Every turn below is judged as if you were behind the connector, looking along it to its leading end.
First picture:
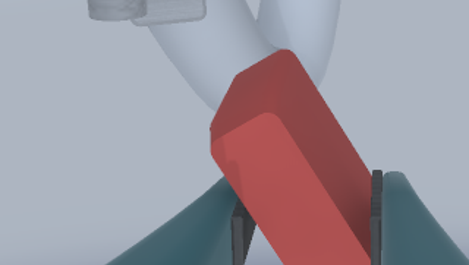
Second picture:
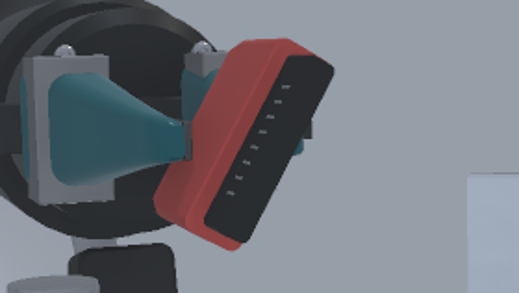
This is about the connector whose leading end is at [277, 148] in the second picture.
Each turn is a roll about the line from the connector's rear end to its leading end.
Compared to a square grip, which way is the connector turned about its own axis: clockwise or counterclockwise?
counterclockwise
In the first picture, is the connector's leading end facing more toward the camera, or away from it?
away
